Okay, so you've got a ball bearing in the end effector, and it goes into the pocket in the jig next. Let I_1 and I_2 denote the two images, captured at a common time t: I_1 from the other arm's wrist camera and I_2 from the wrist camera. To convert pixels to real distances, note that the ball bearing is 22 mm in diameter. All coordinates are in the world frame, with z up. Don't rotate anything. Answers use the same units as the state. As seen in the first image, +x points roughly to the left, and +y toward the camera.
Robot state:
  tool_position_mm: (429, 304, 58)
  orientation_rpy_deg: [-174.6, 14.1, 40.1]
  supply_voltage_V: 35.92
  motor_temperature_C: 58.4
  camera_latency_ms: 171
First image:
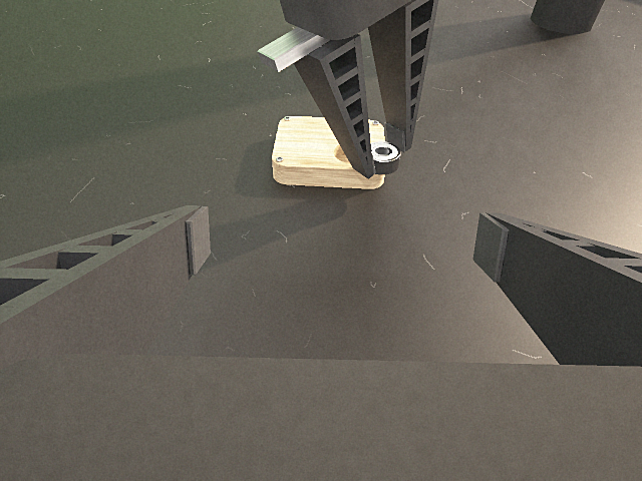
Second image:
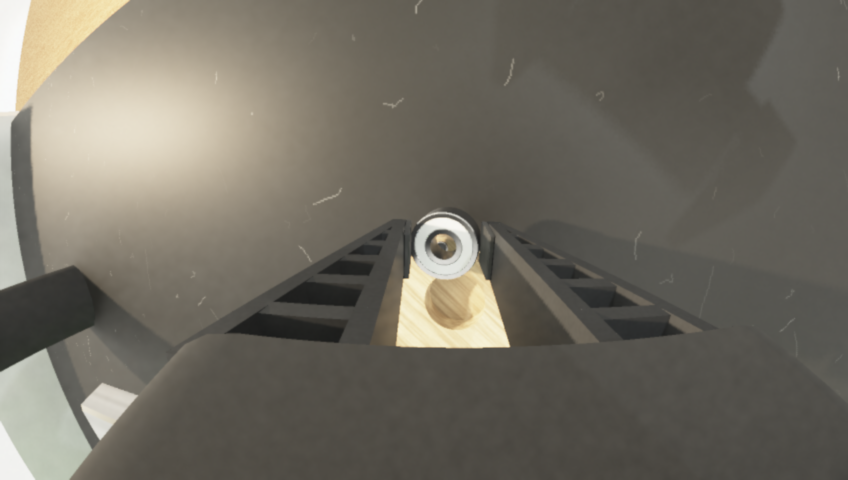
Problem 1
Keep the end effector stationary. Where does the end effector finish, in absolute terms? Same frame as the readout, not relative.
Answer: (429, 304, 58)
